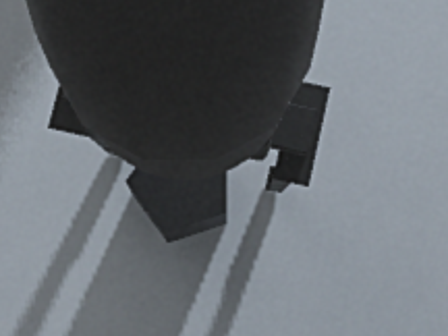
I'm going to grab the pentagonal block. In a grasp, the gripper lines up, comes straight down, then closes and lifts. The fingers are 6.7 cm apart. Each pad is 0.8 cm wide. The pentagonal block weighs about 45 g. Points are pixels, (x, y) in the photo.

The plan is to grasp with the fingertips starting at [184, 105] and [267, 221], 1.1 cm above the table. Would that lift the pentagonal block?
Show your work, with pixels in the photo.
Way in: clear.
The fingers overlap it by 2.3 cm from their tips.
They meet a corner or a slope.
That's too steep for friction to hold.
Answer: No.
